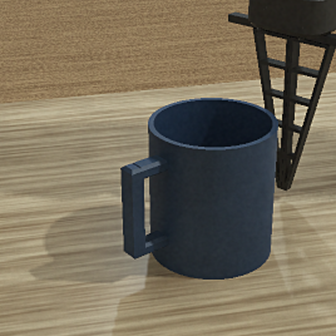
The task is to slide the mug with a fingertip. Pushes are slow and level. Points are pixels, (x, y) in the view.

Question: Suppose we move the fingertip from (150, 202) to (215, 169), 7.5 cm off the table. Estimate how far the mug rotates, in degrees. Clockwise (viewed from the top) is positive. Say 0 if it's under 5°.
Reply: -12
